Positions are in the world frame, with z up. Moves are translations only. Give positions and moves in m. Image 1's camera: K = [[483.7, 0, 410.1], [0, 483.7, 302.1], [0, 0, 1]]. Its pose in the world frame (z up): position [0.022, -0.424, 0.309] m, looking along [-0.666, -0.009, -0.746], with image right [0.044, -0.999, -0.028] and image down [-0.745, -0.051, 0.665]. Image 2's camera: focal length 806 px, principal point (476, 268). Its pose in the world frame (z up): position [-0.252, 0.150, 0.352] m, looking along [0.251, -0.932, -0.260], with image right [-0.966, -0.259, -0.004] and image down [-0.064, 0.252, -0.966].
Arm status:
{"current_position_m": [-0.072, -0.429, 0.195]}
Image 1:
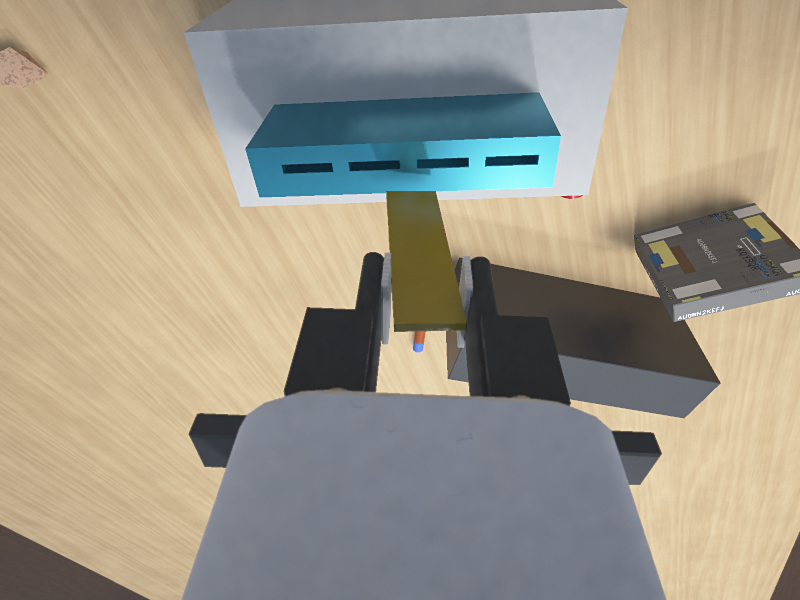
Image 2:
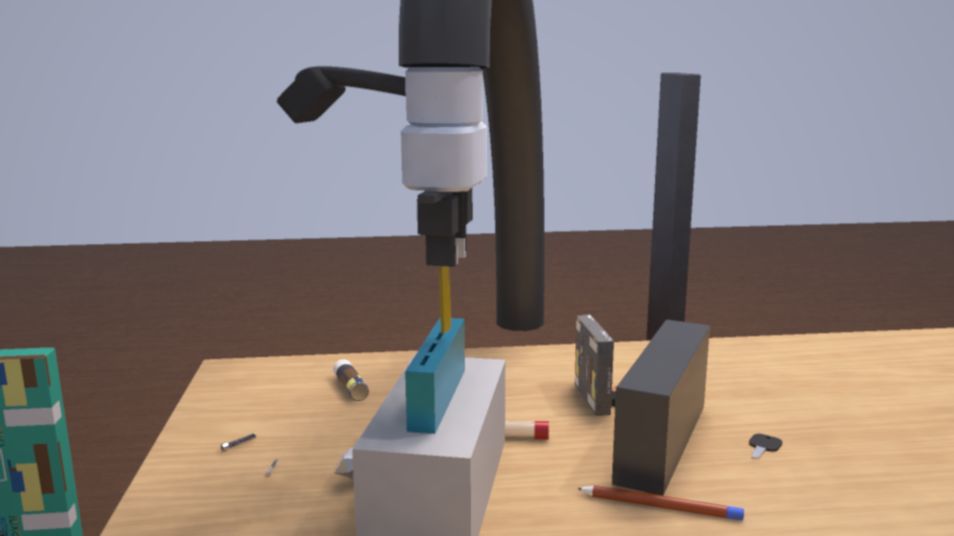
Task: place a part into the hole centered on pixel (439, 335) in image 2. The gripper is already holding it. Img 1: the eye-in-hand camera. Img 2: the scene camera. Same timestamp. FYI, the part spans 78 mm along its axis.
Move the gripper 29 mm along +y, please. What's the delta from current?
[0.000, 0.029, 0.000]
